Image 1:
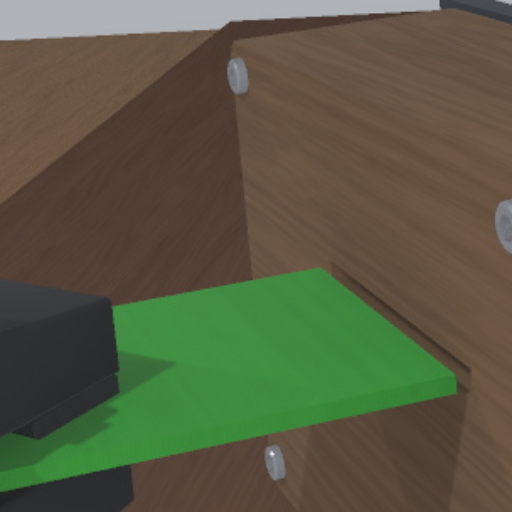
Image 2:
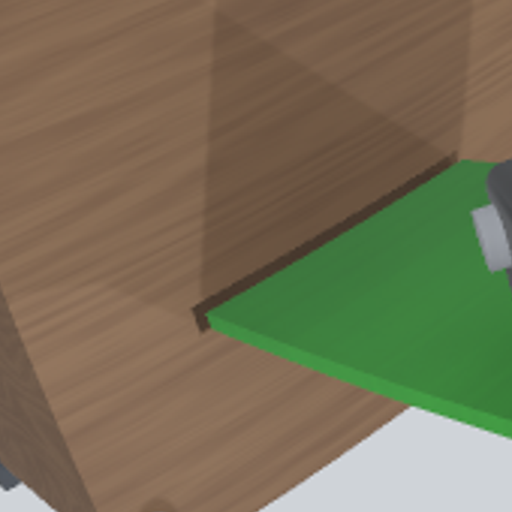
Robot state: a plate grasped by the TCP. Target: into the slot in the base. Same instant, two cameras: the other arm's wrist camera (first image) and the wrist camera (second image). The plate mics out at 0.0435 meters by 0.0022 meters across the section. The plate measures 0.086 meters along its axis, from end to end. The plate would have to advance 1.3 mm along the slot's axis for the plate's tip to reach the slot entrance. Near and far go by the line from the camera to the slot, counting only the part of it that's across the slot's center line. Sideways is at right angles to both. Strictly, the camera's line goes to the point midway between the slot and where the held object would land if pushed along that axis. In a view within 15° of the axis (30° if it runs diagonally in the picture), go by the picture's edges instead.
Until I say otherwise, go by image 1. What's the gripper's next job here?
It's lined up and straight, so slide it straight in.
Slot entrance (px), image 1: x=392, y=322
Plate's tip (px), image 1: x=383, y=323
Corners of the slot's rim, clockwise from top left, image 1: x=328, y=260, x=469, y=369, x=471, y=398, x=330, y=283
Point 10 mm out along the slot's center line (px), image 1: x=319, y=337
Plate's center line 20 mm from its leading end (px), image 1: x=234, y=353
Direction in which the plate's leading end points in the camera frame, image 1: [0.96, -0.14, 0.25]
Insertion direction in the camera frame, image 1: [0.96, -0.14, 0.25]
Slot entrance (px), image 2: x=339, y=238
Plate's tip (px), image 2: x=346, y=239
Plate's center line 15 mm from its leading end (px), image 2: x=428, y=257
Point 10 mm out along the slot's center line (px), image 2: x=392, y=249
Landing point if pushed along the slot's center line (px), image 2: x=340, y=238
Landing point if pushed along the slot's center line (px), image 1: x=392, y=321
